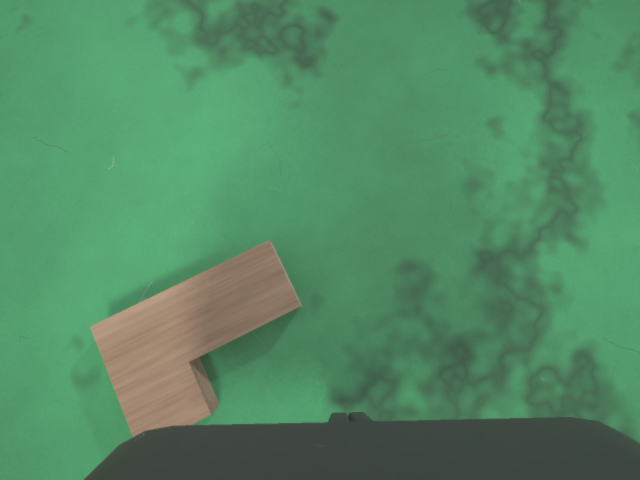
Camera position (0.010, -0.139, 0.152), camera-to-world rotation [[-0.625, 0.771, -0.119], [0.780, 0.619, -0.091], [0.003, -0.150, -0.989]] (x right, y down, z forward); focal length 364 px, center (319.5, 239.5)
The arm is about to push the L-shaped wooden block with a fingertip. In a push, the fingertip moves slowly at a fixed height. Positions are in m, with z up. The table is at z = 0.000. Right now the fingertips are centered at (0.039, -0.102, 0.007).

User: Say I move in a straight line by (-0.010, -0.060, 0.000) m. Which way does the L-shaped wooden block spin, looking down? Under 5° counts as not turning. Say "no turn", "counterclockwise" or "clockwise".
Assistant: counterclockwise

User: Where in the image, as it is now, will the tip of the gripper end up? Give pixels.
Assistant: (242, 295)

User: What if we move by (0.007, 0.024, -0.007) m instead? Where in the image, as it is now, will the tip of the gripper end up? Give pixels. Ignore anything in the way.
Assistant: (384, 466)
